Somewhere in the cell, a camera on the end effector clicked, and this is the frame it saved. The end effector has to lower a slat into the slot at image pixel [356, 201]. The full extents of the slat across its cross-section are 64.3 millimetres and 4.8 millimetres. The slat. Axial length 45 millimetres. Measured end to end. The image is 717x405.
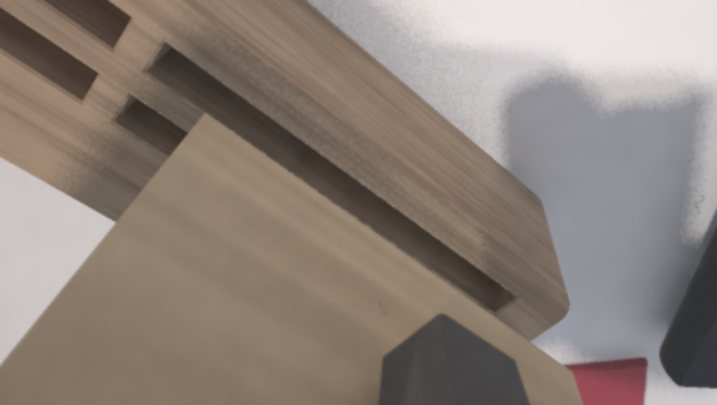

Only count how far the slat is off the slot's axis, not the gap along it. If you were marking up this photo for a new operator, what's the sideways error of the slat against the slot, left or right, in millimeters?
Right, 8.2 mm
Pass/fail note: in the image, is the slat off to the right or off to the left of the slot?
Off to the right
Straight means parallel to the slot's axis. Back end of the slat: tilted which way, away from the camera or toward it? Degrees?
Toward the camera, 4°
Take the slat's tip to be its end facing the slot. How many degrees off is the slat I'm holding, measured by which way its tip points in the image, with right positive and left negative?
-2°
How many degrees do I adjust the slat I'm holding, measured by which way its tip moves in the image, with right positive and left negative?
2°
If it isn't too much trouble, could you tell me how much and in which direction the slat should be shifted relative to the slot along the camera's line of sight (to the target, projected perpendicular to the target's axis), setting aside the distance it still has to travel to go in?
2.6 mm toward the camera
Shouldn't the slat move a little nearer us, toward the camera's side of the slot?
Yes
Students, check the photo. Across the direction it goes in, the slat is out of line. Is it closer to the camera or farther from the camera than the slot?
Farther
